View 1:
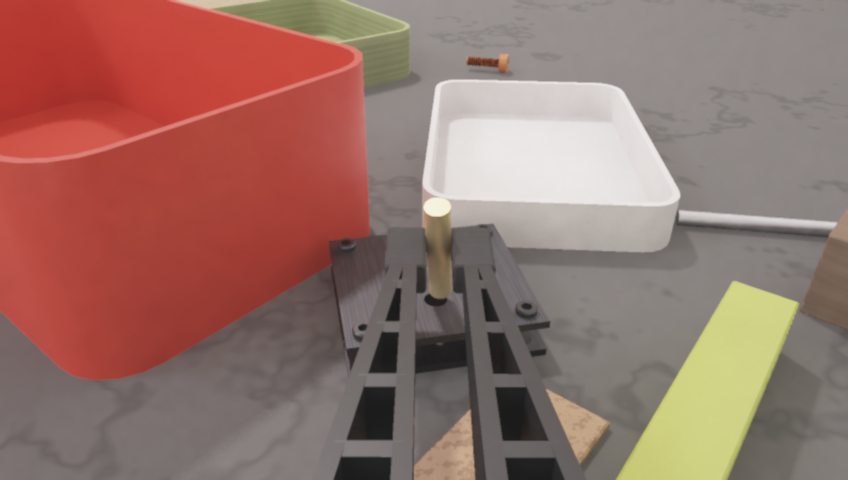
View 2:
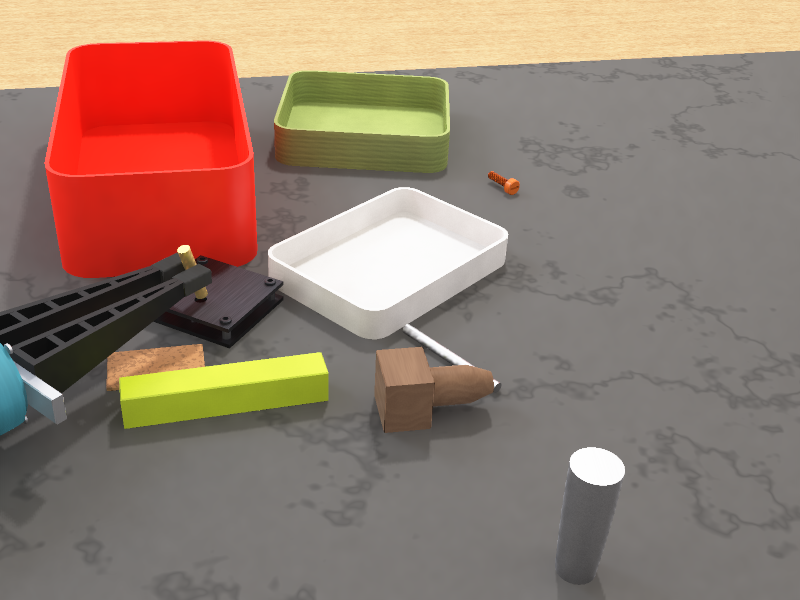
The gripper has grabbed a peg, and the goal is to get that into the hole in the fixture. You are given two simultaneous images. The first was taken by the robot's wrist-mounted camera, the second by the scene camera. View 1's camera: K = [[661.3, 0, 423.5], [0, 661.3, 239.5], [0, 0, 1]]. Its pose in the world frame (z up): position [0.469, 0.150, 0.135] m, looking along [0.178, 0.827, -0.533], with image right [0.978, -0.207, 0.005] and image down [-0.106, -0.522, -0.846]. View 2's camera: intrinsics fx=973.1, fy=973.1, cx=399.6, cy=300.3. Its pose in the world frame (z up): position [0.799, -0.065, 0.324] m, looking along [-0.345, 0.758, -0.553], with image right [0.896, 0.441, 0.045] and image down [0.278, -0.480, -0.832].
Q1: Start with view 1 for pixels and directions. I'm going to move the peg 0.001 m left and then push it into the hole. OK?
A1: Not yet. Tilt the peg's rear end 2.3° right and 14.8° farther from the camera, pivoting on its tip. Then make that move, and push it straight in.
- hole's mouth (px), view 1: (435, 299)
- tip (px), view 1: (440, 289)
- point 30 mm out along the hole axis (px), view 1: (437, 213)
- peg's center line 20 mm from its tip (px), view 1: (438, 244)
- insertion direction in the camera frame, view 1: [-0.01, 0.85, 0.53]
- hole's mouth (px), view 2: (200, 299)
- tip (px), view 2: (201, 294)
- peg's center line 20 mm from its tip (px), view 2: (191, 268)
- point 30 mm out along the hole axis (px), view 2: (196, 254)
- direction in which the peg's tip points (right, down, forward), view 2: [0.15, 0.72, 0.68]
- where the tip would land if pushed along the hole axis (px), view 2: (202, 300)
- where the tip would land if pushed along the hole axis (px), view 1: (440, 299)

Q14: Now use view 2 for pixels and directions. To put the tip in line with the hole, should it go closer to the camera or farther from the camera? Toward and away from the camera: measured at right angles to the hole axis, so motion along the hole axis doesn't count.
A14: farther
